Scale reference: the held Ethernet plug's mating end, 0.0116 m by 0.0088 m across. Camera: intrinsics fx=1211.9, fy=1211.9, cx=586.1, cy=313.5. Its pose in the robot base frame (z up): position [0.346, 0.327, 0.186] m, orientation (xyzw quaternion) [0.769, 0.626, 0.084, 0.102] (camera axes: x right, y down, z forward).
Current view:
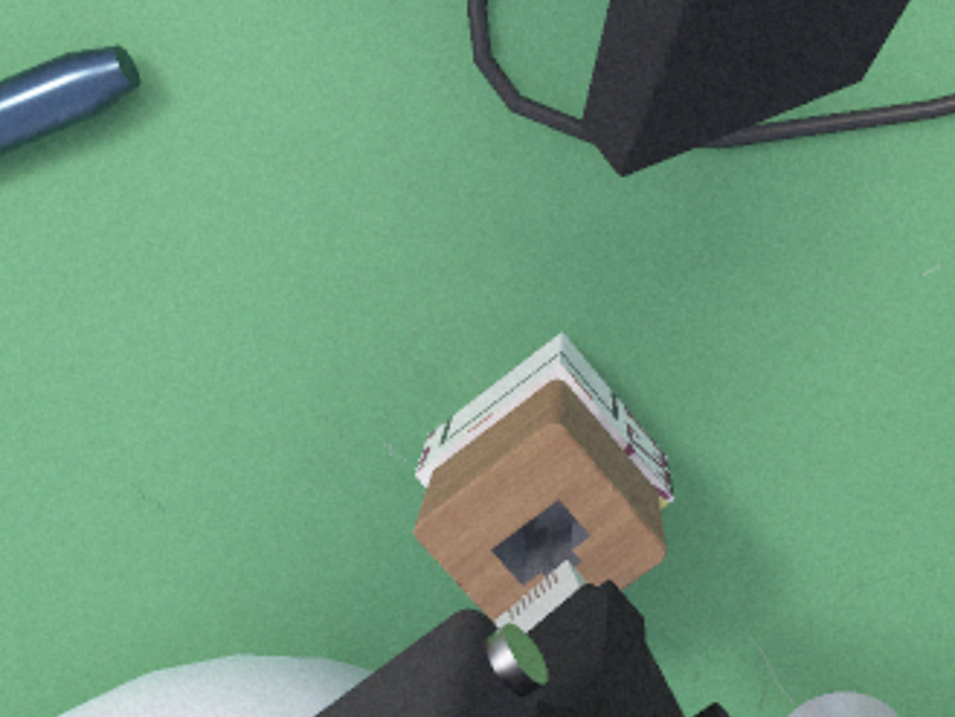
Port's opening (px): (540, 543)
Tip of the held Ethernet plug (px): (547, 608)
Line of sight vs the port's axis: 26°
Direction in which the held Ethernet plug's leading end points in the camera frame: [-0.17, -0.14, 0.98]

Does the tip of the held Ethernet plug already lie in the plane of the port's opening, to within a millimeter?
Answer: No
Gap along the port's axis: 14.2 mm

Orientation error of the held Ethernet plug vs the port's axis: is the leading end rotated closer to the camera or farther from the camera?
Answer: Farther

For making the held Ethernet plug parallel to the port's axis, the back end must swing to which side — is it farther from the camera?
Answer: Yes

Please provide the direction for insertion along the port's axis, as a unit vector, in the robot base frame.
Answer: [0.00, 0.00, -1.00]

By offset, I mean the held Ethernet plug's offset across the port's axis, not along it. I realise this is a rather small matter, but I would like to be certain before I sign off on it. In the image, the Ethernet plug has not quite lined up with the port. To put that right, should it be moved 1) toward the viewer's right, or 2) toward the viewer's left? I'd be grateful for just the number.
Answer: 2

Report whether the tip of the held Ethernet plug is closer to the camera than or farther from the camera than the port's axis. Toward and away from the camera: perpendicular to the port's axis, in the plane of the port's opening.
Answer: Farther

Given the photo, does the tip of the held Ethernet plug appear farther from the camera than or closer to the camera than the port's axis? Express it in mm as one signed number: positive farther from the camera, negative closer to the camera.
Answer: +1.8

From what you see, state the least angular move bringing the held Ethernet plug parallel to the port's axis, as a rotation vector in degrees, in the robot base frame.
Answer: [11, 5, 0]

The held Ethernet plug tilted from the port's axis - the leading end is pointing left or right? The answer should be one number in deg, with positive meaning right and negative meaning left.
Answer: -9

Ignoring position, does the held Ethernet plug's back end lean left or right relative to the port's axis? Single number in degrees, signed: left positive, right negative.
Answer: -9

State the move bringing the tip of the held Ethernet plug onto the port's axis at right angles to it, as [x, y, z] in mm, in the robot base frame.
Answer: [-2.2, -1.0, 0.0]

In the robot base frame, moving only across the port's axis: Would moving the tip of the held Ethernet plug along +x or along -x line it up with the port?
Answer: -x

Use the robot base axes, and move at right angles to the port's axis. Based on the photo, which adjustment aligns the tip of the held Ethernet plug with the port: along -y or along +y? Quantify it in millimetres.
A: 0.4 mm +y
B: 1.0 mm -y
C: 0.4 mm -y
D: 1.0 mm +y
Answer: B
